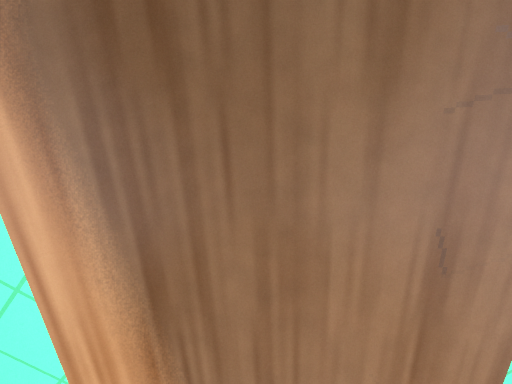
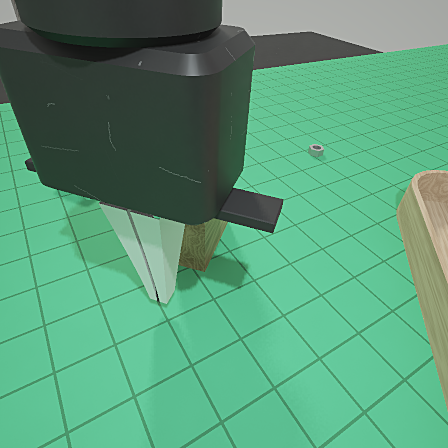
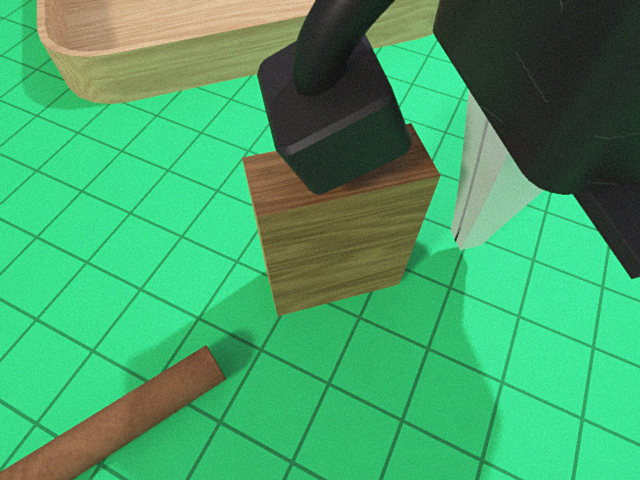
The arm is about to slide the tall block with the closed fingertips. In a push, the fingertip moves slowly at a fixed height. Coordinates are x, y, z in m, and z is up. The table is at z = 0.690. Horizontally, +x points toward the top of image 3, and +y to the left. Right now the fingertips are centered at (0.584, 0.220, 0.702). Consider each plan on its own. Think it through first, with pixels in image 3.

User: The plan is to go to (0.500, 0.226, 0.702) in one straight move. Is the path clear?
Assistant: Path of the gripper's tip: (465, 239) to (487, 414)
Height above the table: 0.012 m to 0.012 m
Nothing is in the way.
Answer: Yes.

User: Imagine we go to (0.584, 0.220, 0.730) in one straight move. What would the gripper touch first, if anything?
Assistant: Path of the gripper's tip: (465, 239) to (483, 206)
Height above the table: 0.012 m to 0.040 m
Nothing is in the way.
Answer: Nothing

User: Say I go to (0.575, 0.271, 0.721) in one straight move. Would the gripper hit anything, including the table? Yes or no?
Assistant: Path of the gripper's tip: (465, 239) to (370, 233)
Height above the table: 0.012 m to 0.031 m
After 0.024 m, a finger hits the tall block at (440, 175).
Answer: Yes

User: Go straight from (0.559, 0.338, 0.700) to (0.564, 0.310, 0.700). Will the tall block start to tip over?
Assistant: Center of mass: (335, 232)
Path: (230, 285) to (288, 275)
The push is 0.010 m up, and the edge of the base is 0.032 m past the center of mass.
Tipping takes table friction over about 3.2, and most tables have less.
Answer: No.
